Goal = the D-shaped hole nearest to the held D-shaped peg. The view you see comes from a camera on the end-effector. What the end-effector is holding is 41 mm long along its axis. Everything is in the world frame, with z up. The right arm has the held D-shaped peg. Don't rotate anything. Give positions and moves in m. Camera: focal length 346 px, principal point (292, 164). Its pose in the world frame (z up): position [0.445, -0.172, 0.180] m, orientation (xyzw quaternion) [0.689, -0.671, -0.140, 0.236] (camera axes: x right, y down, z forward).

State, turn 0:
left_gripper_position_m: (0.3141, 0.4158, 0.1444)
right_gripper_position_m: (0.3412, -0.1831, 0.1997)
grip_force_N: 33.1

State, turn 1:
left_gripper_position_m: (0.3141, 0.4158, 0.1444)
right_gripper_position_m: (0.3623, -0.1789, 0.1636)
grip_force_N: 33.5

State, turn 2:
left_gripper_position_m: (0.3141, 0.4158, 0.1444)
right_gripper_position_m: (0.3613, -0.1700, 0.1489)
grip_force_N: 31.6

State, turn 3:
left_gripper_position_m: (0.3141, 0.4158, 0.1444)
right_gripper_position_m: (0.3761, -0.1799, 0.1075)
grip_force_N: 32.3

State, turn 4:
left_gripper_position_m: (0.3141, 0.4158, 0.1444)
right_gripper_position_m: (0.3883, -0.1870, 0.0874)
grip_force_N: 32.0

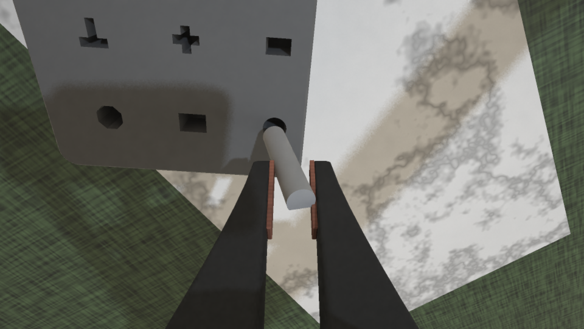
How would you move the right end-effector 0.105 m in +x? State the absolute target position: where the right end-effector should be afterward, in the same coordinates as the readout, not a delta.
(0.4933, -0.1870, 0.0874)

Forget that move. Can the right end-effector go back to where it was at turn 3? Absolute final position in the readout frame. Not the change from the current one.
(0.3761, -0.1799, 0.1075)
